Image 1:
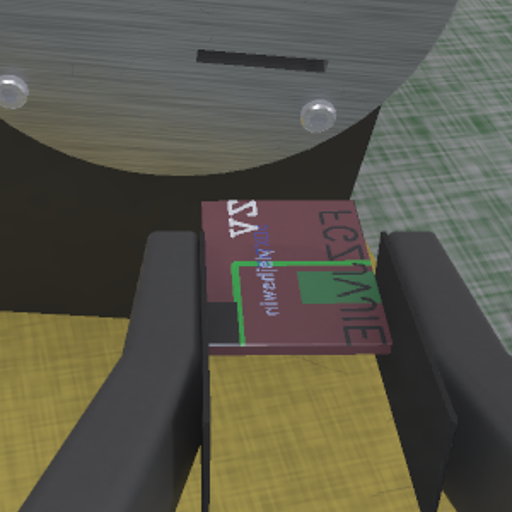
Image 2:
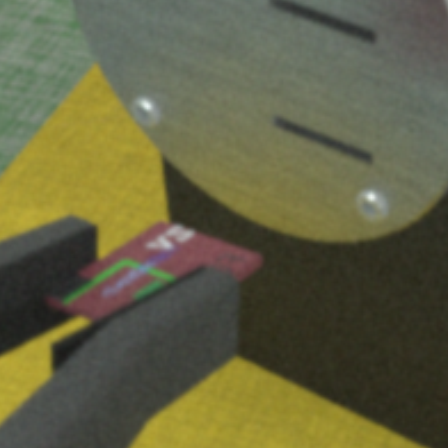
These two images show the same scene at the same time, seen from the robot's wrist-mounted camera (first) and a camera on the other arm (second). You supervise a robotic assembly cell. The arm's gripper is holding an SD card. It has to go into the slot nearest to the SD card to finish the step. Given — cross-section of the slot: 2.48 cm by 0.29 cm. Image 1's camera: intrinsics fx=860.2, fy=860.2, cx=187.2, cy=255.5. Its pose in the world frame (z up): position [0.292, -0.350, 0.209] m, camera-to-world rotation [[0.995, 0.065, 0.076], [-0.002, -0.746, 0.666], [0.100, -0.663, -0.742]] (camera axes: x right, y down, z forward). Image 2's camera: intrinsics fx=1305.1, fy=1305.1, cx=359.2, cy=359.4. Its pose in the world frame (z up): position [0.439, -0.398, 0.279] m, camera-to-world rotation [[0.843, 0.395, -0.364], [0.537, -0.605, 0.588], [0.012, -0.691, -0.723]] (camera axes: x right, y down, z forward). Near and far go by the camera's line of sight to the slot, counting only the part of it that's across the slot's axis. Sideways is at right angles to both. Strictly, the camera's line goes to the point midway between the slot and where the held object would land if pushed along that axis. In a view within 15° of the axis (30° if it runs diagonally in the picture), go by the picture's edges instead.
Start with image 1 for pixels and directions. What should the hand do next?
Swing the SD card's tail end 8.7 degrees away from the viewer, pivoting on its leading end. Turn it 5.8 degrees clockwise, as seen from its tail end. Then push it straight in.
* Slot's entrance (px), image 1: (262, 61)
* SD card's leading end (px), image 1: (277, 205)
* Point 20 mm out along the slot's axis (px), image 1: (269, 130)
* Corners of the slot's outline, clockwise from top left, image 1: (197, 49), (328, 60), (325, 72), (196, 62)
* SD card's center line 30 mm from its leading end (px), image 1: (297, 339)
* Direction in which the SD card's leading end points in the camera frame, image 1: [-0.01, -0.63, 0.77]
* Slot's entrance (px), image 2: (322, 139)
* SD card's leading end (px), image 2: (210, 241)
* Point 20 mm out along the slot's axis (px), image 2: (266, 190)
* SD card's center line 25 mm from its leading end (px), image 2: (124, 301)
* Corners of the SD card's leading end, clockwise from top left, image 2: (161, 219), (261, 254), (262, 264), (162, 229)
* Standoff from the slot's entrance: 38 mm
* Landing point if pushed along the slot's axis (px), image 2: (322, 139)
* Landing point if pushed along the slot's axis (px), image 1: (262, 61)
